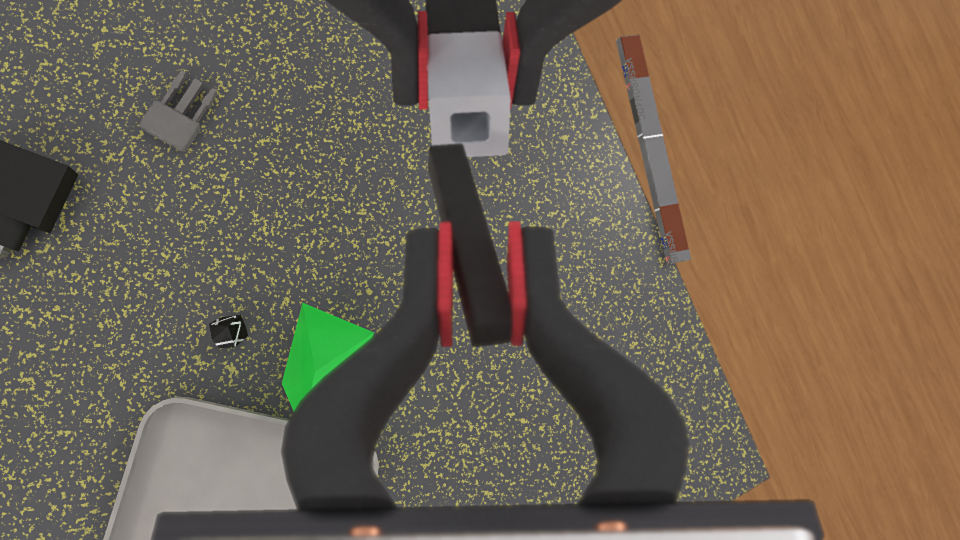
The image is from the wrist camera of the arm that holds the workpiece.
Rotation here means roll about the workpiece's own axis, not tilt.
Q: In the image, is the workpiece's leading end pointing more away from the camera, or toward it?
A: Away
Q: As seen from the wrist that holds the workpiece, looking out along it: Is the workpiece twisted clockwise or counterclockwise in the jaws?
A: Clockwise
